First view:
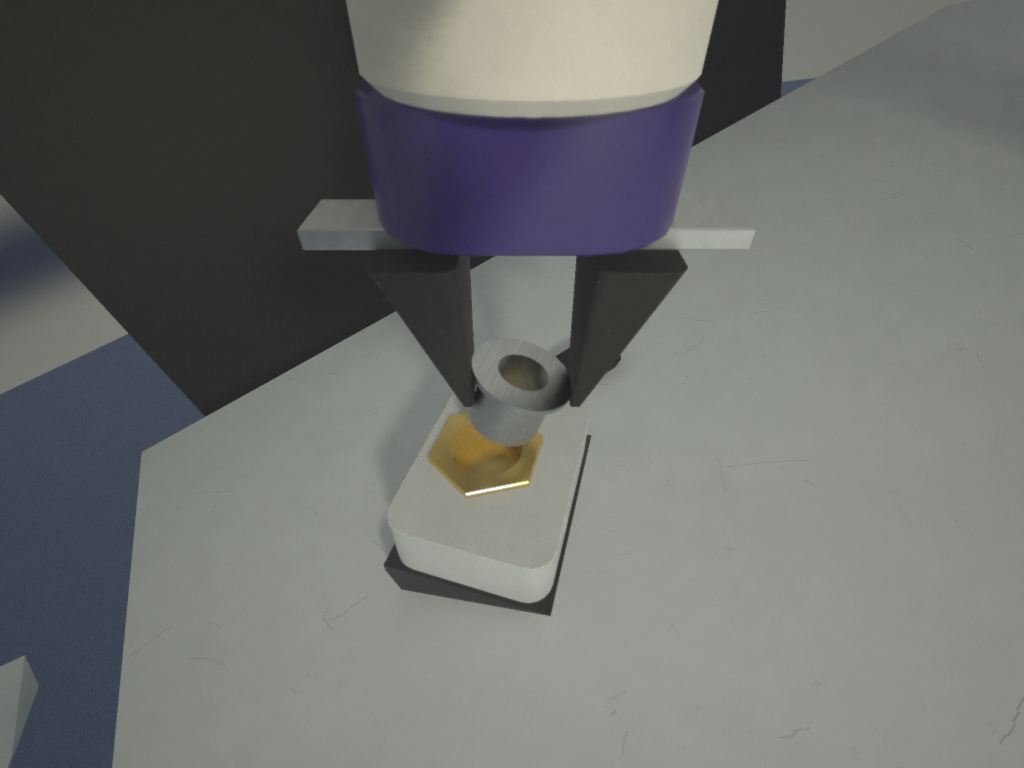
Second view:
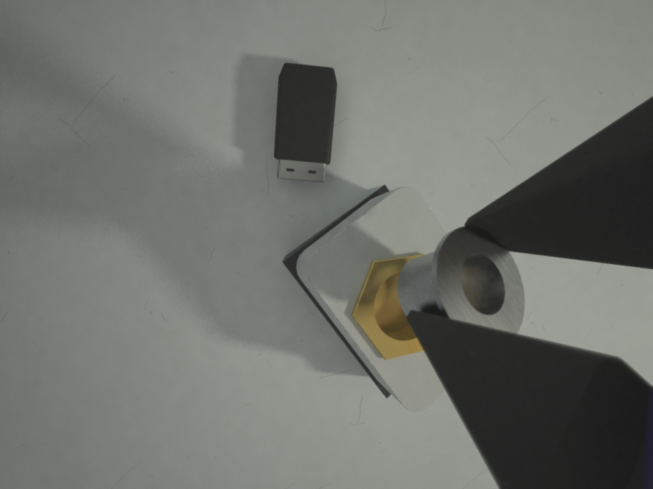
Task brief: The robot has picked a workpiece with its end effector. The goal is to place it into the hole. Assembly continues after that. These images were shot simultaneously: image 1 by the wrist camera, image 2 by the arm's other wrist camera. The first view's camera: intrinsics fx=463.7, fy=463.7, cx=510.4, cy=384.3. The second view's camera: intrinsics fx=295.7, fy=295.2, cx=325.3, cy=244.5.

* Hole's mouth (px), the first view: (486, 446)
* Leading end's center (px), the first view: (503, 418)
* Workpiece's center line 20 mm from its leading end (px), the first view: (520, 380)
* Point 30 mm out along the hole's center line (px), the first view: (483, 390)
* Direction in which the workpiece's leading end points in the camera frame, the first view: [-0.29, 0.71, 0.64]
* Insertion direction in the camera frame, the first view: [0.00, 0.74, 0.68]
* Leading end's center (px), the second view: (427, 292)
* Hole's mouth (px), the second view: (405, 306)
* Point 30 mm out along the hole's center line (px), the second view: (455, 323)
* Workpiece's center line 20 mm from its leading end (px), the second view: (472, 285)
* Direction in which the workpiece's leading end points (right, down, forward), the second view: [-0.41, 0.25, 0.88]
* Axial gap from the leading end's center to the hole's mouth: 12.9 mm
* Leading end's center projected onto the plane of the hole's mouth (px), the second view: (408, 288)
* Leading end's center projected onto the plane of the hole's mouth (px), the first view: (504, 440)
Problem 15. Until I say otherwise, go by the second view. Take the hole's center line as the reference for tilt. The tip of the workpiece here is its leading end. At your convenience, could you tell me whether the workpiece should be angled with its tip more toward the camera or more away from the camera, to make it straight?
Away
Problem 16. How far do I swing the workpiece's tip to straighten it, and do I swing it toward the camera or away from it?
5°, away from the camera
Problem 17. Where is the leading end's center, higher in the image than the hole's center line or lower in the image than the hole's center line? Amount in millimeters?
Higher, 7.5 mm
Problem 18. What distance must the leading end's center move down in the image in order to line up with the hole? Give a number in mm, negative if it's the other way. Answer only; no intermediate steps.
7.5
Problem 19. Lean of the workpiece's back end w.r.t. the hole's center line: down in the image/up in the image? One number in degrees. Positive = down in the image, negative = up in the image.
-16
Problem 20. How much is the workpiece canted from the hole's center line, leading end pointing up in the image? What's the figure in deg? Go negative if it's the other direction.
-16
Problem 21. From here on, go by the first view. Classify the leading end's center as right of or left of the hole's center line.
Right
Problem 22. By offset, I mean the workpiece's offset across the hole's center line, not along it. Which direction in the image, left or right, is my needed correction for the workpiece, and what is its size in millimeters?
Left, 7.0 mm
